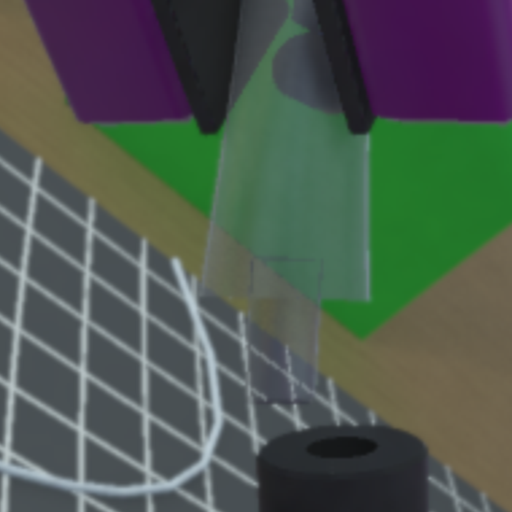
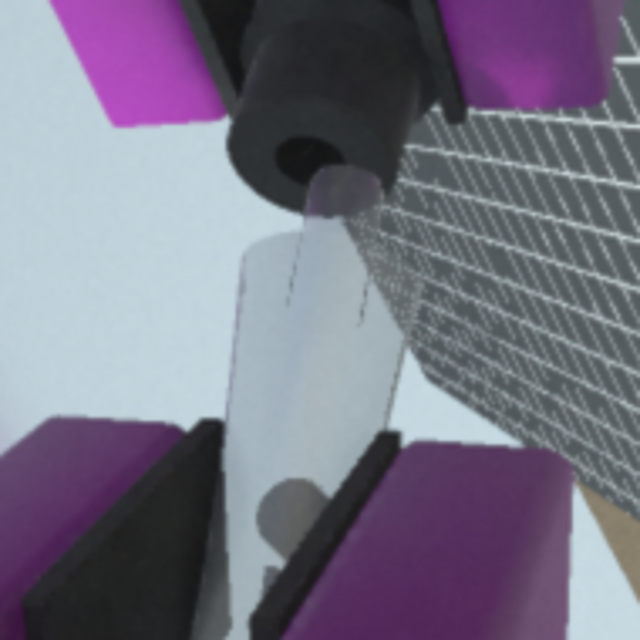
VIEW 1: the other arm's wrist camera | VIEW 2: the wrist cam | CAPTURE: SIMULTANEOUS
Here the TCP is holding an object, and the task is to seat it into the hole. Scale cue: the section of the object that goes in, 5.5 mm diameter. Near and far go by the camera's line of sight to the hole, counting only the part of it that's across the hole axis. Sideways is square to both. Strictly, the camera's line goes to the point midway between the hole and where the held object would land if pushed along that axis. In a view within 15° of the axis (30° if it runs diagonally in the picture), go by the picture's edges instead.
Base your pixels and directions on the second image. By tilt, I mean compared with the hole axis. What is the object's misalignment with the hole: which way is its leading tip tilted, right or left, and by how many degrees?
Left, 5 degrees
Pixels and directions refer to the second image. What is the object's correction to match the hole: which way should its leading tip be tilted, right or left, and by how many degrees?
Right, 5 degrees
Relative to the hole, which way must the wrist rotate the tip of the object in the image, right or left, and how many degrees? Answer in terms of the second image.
Right, 5 degrees
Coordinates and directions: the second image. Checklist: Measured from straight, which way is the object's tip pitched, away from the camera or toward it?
The tip is pitched 10° toward the camera.
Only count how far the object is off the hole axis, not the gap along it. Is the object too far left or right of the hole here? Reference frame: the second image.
right
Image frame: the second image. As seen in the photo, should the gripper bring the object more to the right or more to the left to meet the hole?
It should bring it more to the left.
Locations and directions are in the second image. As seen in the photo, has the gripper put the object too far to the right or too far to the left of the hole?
It has put it too far to the right.
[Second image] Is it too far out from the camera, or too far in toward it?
Too far in toward the camera, 3.6 mm.
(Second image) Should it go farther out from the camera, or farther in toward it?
Farther out from the camera, 3.6 mm.
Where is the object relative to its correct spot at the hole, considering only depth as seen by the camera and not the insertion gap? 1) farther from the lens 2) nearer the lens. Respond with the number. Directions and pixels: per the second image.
2
